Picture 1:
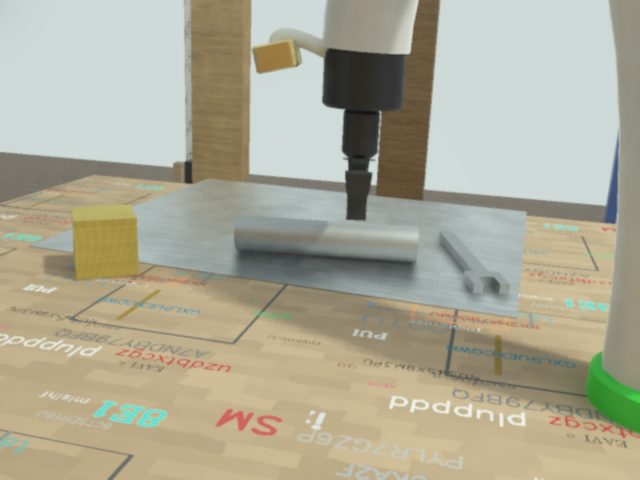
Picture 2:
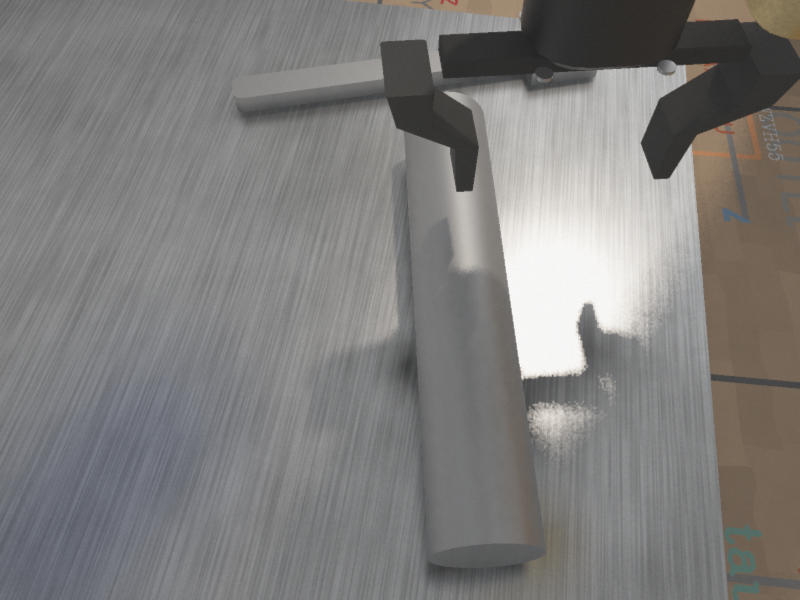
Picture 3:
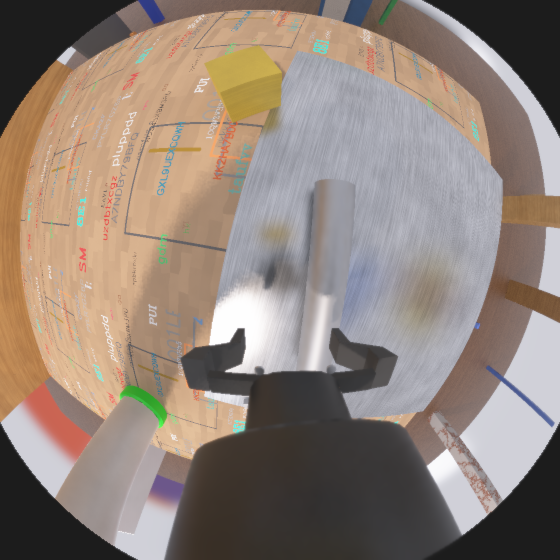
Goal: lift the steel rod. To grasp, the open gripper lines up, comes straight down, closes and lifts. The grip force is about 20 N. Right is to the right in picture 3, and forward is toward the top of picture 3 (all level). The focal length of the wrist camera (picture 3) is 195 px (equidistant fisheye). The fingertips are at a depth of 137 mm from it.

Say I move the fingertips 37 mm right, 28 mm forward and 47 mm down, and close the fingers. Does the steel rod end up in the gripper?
Yes.

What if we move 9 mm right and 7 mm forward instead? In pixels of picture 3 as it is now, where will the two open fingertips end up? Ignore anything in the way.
(257, 330) and (342, 329)

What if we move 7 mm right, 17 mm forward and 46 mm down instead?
(259, 296) and (326, 297)
